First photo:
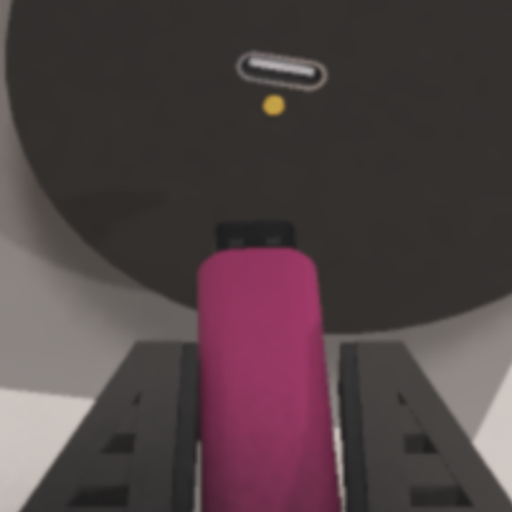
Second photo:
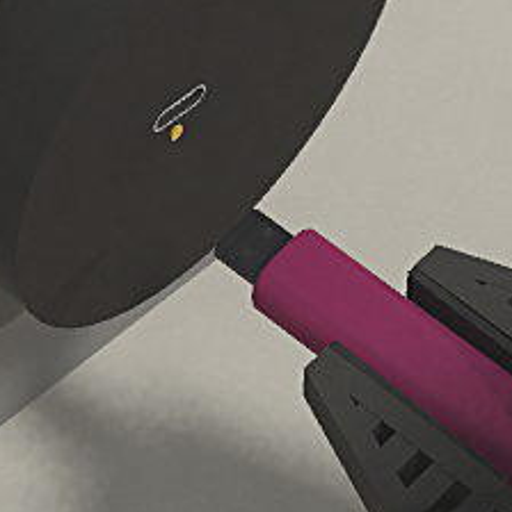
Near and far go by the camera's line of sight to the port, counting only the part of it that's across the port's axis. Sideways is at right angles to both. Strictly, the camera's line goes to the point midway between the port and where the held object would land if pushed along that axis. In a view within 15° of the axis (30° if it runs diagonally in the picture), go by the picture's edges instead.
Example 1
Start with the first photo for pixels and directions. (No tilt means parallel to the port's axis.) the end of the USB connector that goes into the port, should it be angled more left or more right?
right
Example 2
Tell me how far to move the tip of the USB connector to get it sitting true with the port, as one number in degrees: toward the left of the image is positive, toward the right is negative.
-2°
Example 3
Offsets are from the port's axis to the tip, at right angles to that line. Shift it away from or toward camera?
Toward
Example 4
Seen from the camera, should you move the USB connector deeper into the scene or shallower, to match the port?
Shallower
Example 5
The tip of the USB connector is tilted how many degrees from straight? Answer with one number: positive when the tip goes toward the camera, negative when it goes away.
+2°
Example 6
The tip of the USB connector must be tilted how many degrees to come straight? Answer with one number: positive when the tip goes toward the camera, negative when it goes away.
-2°
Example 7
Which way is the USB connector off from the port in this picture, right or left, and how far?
Left, 3.4 mm
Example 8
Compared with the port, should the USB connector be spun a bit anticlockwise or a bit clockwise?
clockwise
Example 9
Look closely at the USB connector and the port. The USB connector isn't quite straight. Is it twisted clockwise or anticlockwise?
anticlockwise
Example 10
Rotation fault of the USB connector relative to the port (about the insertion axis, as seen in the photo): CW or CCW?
CCW
